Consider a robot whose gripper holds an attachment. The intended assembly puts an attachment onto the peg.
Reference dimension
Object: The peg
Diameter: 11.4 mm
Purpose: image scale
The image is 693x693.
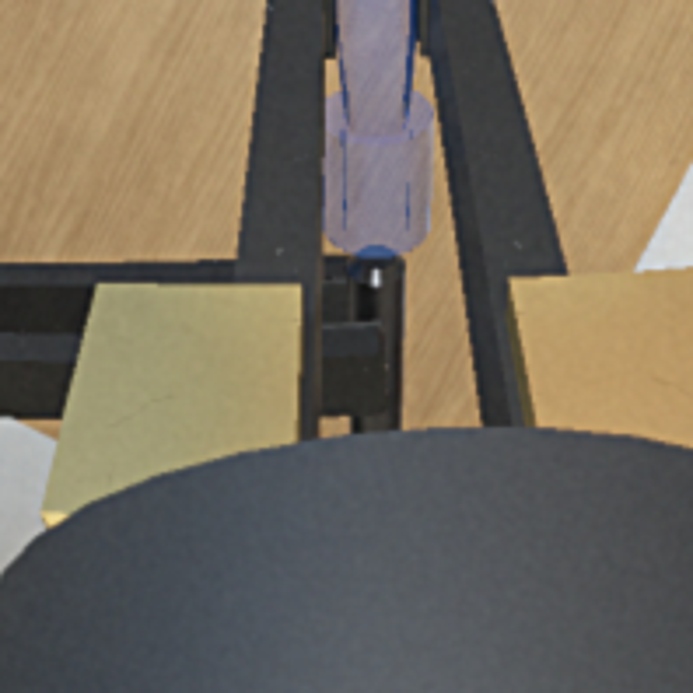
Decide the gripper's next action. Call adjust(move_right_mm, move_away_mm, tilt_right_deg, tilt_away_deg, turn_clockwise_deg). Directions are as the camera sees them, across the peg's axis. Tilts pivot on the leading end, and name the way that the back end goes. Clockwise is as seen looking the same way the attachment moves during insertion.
adjust(-0.1, 0.1, 0, 0, 0)
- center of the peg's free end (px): (376, 257)
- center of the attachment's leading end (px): (376, 224)
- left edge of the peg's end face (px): (356, 257)
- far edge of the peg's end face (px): (376, 244)
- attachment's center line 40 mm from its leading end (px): (375, 32)
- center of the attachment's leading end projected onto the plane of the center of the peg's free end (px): (376, 257)
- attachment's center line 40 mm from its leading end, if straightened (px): (376, 31)
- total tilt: 0°
